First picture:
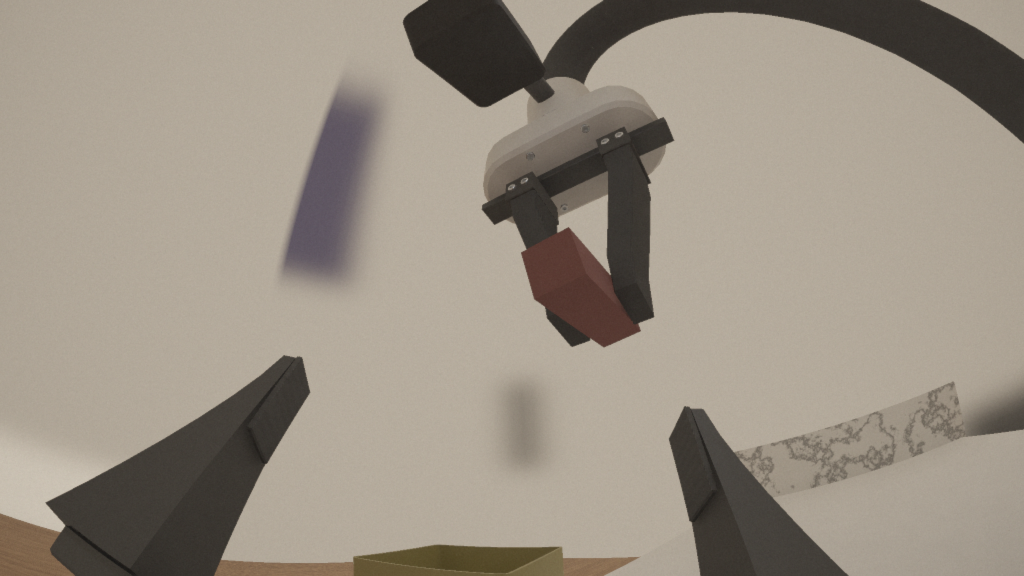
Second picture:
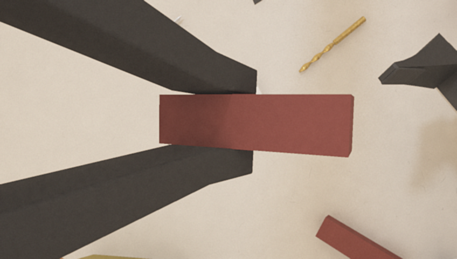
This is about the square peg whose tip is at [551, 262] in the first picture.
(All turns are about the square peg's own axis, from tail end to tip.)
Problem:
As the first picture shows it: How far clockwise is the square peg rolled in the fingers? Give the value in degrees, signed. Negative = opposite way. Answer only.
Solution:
-4.4
